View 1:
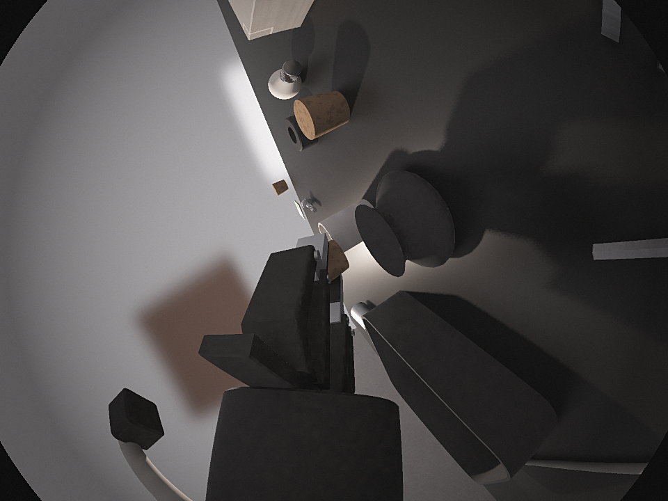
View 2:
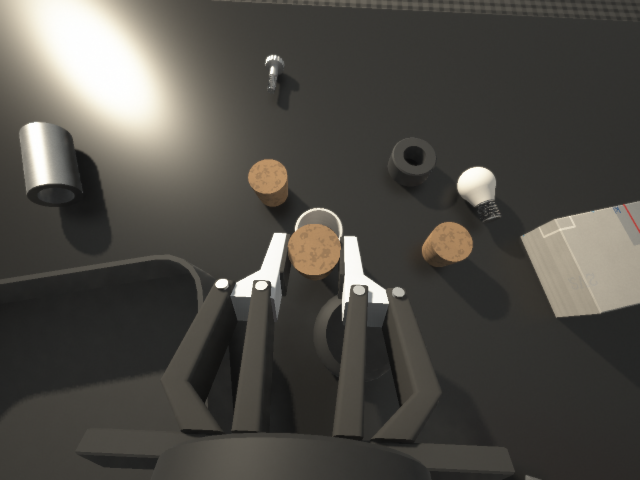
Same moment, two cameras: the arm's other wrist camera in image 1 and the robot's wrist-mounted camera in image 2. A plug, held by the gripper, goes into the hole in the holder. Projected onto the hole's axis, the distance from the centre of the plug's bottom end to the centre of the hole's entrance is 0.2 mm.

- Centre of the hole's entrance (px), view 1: (327, 239)
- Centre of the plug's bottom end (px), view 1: (340, 253)
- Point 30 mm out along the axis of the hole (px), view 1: (288, 262)
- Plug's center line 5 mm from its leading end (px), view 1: (333, 257)
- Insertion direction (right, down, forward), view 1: [0.85, -0.50, 0.18]
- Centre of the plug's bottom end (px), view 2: (315, 261)
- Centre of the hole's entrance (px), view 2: (318, 229)
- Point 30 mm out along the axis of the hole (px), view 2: (318, 206)
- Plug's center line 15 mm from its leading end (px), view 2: (314, 253)
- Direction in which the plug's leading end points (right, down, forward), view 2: [-0.01, 0.31, 0.95]
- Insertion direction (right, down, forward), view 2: [-0.02, 0.31, 0.95]
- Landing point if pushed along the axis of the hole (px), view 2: (315, 261)
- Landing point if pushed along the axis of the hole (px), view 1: (340, 253)

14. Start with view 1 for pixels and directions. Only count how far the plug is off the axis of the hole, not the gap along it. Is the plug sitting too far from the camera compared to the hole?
No

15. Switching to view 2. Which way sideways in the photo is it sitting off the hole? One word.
left

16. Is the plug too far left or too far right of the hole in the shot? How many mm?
Left, 3 mm
